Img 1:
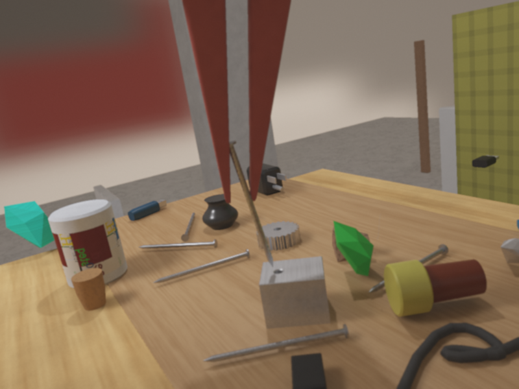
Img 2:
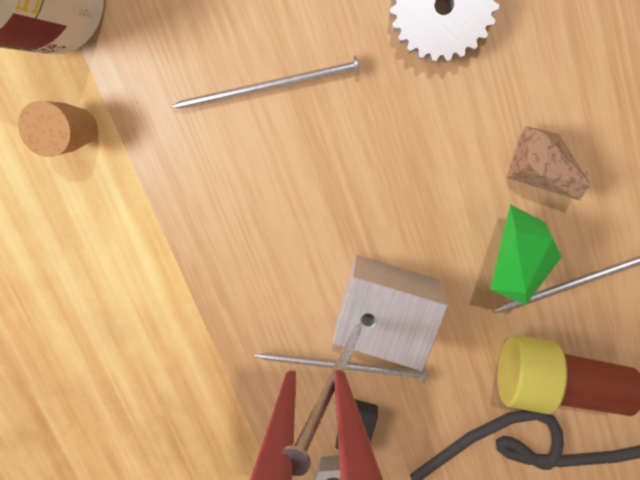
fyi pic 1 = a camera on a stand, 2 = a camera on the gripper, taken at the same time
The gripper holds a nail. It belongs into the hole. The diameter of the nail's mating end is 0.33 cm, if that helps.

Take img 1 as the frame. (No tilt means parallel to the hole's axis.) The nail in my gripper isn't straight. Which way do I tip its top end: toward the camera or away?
Away from the camera.
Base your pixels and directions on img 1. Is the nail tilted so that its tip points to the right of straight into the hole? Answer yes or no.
yes
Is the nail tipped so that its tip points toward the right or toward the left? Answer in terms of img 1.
Its tip points toward the right.
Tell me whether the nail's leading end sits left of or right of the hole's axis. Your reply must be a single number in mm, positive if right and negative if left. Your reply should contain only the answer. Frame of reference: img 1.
-3
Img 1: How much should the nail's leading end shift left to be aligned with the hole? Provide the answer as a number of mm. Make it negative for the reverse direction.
-3
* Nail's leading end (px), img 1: (272, 266)
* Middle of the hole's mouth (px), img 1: (278, 271)
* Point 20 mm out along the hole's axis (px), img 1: (273, 238)
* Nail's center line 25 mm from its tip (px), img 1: (259, 227)
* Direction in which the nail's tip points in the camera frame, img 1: [0.31, 0.90, 0.29]
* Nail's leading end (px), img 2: (360, 323)
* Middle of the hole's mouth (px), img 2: (368, 320)
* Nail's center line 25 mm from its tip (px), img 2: (344, 356)
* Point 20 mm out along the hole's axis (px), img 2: (366, 346)
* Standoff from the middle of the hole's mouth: 3 mm
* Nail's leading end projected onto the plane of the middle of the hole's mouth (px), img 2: (360, 319)
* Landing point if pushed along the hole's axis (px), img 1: (273, 272)
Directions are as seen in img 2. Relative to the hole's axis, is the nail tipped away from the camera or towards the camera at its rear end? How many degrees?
1 deg away
